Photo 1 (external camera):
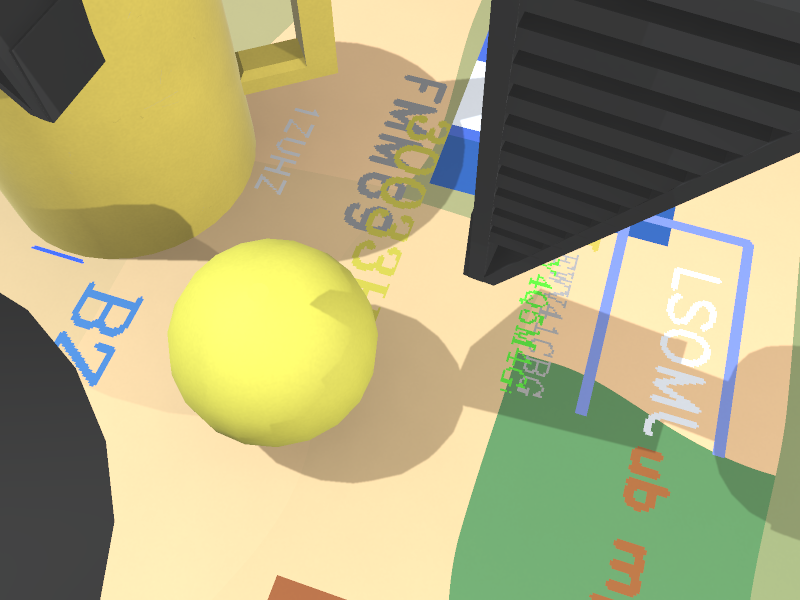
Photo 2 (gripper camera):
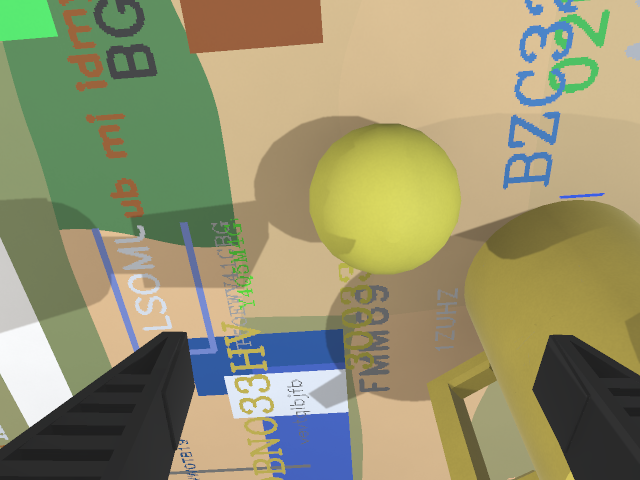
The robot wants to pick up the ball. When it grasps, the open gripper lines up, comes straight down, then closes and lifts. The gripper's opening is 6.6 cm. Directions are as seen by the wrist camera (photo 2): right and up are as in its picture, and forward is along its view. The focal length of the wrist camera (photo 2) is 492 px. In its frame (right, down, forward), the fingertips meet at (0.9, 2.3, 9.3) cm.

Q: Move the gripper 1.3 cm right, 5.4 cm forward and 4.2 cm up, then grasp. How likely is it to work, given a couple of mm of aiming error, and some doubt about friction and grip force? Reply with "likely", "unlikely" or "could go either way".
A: could go either way

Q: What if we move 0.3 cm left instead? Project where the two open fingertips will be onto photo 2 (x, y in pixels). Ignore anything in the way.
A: (174, 360) and (523, 362)

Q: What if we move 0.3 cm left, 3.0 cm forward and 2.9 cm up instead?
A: (212, 214) and (476, 217)

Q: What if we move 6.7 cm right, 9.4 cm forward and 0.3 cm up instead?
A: (433, 291) and (606, 293)

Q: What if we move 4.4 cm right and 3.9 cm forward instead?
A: (393, 324) and (637, 326)

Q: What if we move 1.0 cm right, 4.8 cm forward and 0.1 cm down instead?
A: (269, 321) and (499, 323)

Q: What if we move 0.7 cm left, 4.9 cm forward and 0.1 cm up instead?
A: (210, 313) and (439, 315)
